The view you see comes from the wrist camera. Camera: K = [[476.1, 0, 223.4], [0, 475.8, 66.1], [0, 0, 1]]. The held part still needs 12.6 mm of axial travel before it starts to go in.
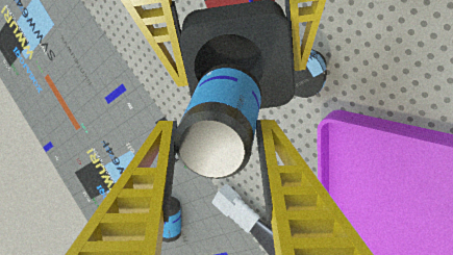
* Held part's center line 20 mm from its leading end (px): (221, 117)
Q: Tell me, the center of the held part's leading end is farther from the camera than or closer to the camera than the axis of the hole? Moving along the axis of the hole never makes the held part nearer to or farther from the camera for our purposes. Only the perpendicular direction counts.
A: Farther
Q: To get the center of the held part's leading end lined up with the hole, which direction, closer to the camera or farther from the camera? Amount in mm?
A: 3.8 mm closer
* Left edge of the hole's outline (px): (194, 69)
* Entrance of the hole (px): (229, 66)
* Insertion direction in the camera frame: [-0.02, -0.43, 0.90]
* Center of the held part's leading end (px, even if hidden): (230, 91)
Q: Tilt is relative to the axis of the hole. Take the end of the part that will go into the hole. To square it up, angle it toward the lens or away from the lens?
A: Toward the lens
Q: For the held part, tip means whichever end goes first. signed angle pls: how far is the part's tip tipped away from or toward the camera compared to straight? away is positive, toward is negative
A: +3°
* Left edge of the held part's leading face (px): (204, 91)
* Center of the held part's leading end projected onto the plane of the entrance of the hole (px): (229, 75)
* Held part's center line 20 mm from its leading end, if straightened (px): (232, 120)
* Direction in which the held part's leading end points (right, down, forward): [0.15, -0.39, 0.91]
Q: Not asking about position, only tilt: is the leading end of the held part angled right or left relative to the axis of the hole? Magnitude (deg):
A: 10 degrees right
